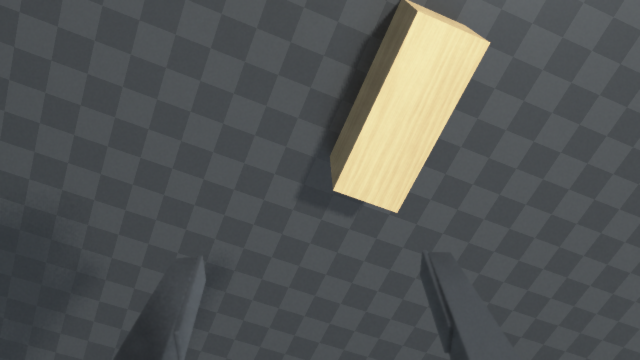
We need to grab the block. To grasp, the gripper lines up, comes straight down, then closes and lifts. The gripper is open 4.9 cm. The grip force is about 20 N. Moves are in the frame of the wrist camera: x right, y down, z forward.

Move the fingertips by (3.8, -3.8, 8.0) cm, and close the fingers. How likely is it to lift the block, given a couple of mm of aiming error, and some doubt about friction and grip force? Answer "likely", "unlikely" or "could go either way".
unlikely

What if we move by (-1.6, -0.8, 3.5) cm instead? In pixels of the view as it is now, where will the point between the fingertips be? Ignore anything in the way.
(258, 217)

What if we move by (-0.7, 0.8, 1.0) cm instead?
(286, 291)
